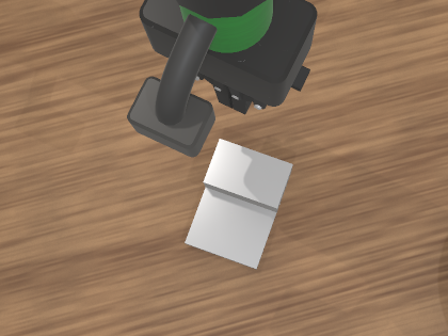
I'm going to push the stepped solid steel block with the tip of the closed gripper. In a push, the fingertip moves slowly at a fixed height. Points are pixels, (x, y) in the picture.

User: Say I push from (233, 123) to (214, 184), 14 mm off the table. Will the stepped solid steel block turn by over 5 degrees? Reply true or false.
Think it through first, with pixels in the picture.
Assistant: In the picture, it goes mostly down.
The center of mass is at (243, 191).
The push's line passes left of the center of mass.
Pushing down, left of the center of mass, turns it counterclockwise.
Answer: true
